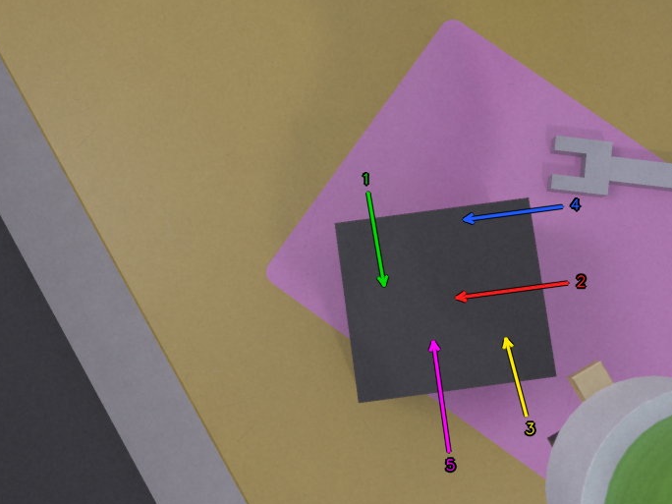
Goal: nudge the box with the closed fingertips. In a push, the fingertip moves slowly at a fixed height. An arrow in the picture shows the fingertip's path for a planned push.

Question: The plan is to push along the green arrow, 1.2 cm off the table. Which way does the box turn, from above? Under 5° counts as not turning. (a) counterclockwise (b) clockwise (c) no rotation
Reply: a
